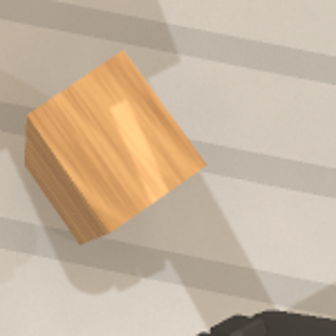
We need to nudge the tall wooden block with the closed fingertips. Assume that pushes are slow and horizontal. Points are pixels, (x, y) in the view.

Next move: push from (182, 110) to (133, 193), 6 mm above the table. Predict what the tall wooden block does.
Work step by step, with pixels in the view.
In the view, it goes mostly down.
The center of mass is at (97, 164). Projected to the push's height, it's at (87, 179).
The push's line passes right of the center of mass.
Pushing down, right of the center of mass, turns it clockwise.
Answer: It slides, and turns clockwise by about 25° (seen from above).
